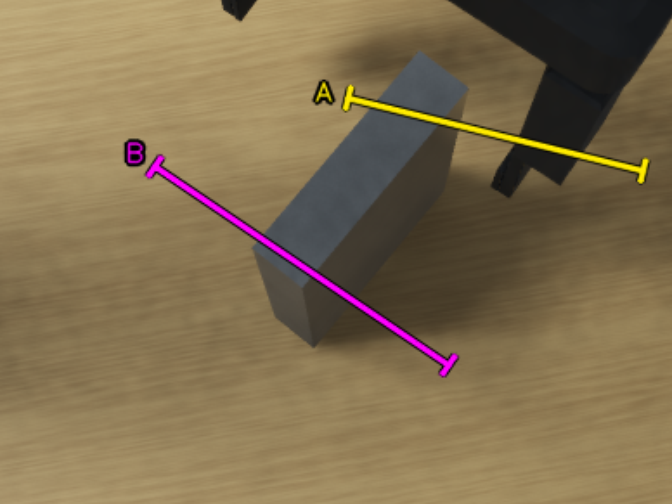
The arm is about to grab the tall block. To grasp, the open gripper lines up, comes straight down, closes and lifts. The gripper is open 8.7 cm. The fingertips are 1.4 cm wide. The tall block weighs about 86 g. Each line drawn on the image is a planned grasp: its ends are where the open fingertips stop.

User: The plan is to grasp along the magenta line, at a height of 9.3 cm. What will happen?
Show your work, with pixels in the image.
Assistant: Open fingertips: [154, 166] and [448, 365]
Way in: clear.
Between the pads: nothing. They close 0.2 cm short of it.
Answer: The fingers miss it, and close on air.
